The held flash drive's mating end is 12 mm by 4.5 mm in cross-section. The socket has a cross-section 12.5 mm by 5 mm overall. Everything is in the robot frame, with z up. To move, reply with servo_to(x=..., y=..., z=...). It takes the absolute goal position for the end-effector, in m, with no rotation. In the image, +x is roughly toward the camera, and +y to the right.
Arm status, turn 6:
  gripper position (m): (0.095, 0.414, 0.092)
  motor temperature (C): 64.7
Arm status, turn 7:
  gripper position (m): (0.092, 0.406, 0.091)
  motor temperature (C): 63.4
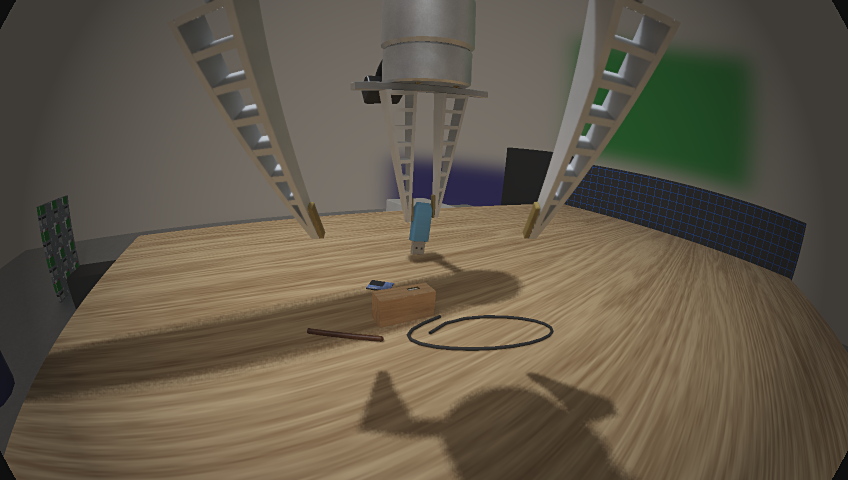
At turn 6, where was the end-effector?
(0.095, 0.414, 0.092)

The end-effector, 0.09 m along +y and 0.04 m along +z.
servo_to(x=0.092, y=0.496, z=0.131)
